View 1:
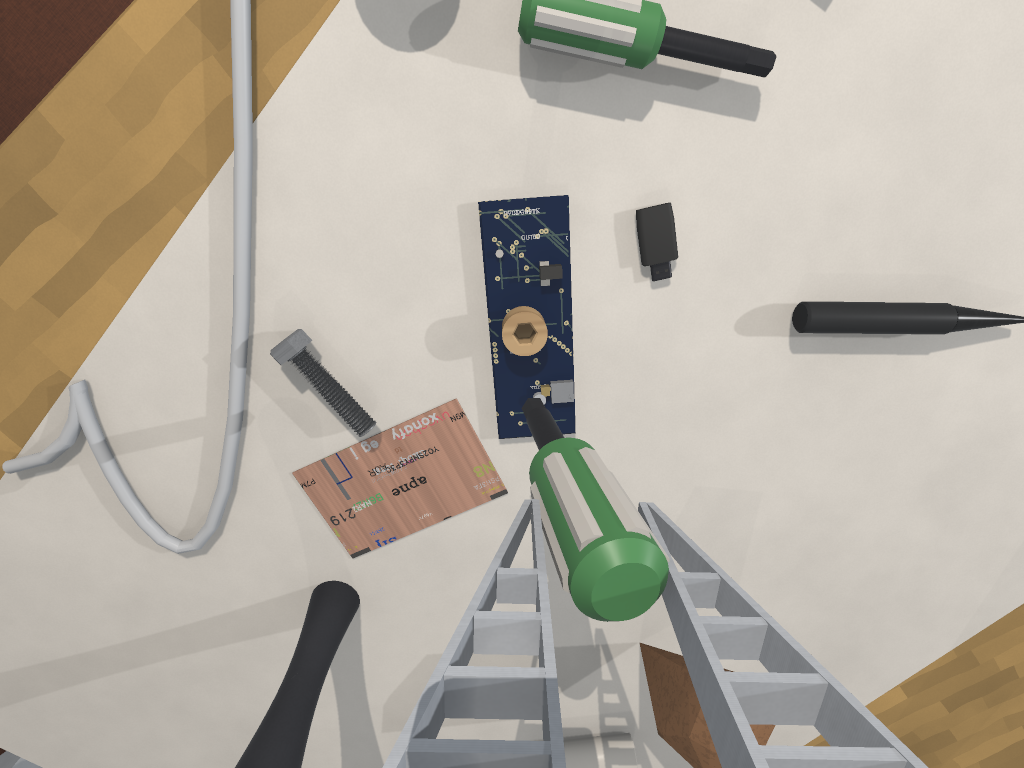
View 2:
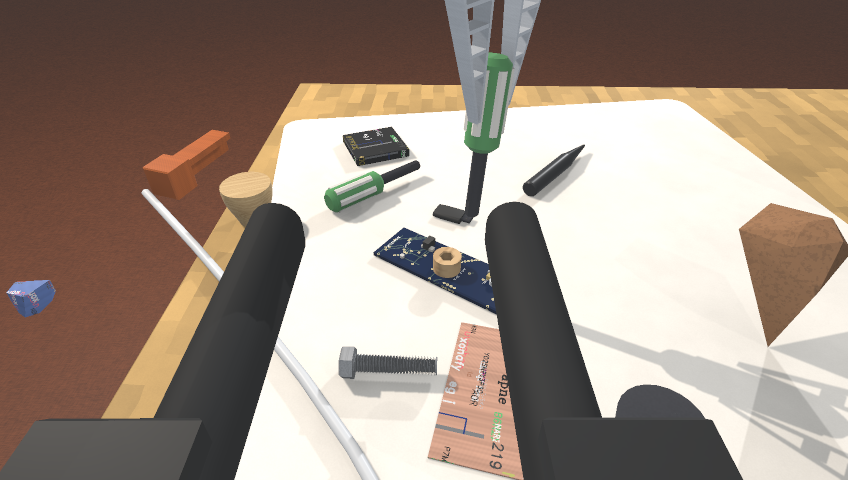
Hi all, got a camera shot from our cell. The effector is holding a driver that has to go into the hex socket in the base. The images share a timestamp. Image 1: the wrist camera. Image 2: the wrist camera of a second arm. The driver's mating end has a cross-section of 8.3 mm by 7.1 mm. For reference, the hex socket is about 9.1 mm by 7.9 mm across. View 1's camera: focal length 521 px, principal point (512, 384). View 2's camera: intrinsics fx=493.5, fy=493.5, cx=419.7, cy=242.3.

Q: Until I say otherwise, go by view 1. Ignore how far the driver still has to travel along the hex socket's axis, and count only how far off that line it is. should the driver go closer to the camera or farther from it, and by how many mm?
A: closer to the camera, 15 mm
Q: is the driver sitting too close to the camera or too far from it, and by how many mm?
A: too far from the camera, 15 mm
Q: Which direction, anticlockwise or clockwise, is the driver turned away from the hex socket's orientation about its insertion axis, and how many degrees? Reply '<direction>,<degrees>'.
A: clockwise,6
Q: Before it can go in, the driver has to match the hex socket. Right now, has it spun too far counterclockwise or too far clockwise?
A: clockwise
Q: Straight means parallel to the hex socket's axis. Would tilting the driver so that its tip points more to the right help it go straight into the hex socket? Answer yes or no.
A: yes
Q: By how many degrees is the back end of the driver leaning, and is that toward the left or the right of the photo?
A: 7°, toward the right.
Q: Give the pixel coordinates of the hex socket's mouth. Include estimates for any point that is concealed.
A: (524, 334)
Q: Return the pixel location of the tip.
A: (533, 407)
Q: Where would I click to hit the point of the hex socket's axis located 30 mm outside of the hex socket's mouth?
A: (529, 356)
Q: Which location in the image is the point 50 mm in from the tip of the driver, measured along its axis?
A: (571, 482)
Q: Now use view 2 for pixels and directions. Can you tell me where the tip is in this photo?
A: (471, 214)
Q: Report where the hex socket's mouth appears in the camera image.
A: (447, 255)
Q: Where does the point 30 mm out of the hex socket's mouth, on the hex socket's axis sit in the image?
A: (448, 218)
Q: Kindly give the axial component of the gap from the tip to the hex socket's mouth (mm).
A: 39 mm
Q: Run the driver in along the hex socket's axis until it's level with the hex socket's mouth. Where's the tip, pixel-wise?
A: (467, 264)
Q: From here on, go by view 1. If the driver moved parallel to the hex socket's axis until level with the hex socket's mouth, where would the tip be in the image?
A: (526, 370)
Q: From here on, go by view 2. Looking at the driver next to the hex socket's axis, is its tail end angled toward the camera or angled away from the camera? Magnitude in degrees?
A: away, 6°
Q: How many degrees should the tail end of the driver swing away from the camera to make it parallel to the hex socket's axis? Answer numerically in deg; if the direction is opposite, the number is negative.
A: -6
